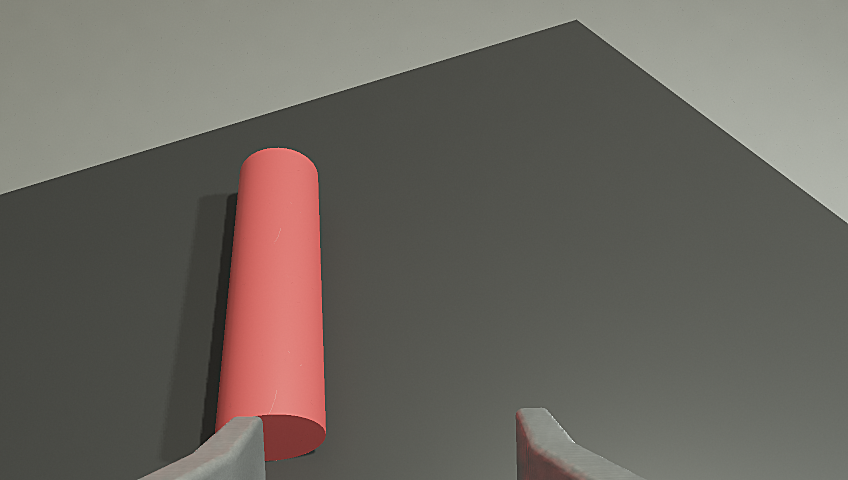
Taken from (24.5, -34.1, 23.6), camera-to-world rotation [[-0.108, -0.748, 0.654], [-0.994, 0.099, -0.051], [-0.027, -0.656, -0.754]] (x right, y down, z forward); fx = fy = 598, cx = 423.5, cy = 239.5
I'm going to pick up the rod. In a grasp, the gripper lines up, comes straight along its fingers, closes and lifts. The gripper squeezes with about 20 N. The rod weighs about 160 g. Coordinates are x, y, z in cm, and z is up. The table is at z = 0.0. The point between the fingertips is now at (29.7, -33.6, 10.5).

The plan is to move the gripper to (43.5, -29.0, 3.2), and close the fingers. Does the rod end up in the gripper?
Yes.

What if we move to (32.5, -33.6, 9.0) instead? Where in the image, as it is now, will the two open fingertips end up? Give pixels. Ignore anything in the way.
(285, 376) and (492, 370)

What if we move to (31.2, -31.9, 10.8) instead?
(190, 397) and (432, 390)
